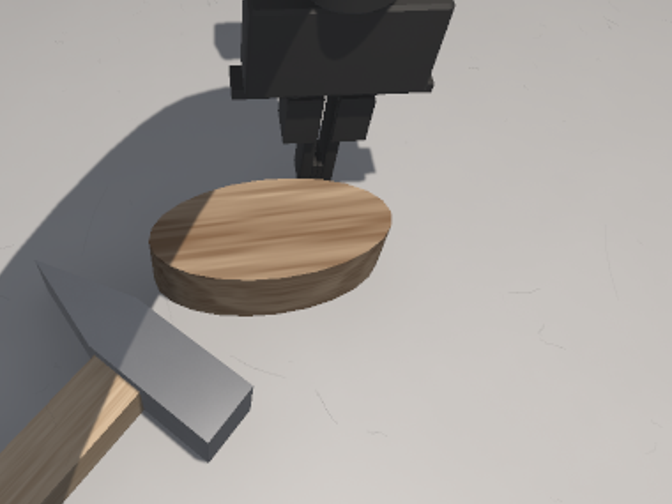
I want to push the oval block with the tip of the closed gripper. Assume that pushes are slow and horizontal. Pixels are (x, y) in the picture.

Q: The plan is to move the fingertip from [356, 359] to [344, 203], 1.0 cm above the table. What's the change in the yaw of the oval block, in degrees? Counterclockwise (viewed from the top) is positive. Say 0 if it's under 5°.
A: 44
